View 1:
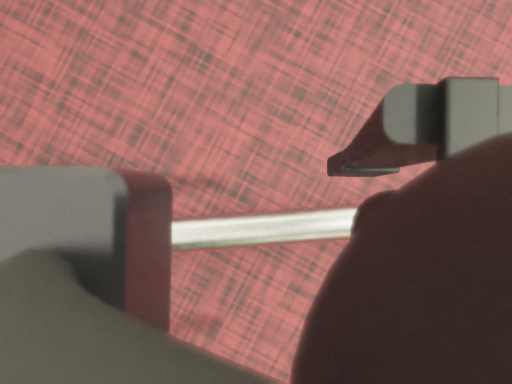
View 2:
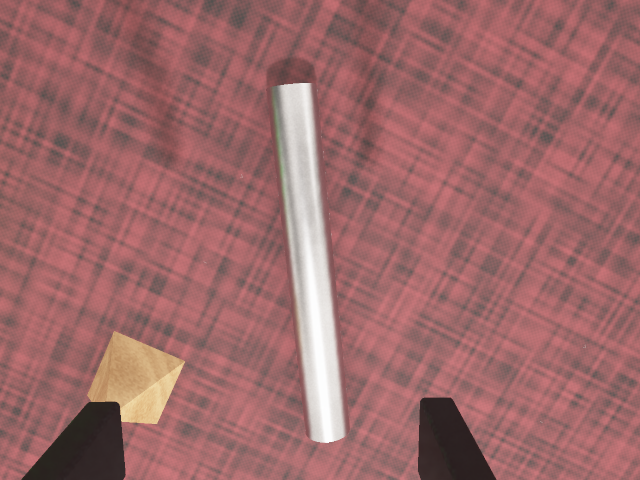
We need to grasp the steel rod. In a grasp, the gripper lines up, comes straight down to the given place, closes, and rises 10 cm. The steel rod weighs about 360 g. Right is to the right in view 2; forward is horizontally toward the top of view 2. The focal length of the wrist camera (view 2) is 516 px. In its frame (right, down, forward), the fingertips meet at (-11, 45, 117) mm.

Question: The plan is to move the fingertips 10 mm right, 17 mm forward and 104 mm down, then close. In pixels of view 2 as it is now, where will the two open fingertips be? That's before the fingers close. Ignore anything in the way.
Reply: (233, 261) and (392, 259)

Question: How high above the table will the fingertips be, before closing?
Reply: 9 mm

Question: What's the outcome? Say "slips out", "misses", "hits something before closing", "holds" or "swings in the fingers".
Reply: holds

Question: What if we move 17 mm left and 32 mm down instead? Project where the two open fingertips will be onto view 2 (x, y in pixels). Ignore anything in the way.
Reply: (104, 377) and (338, 374)

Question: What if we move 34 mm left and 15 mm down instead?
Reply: (10, 407) and (274, 404)

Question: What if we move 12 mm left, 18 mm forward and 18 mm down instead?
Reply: (96, 334) and (359, 331)

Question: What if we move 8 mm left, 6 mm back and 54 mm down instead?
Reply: (157, 364) and (360, 361)
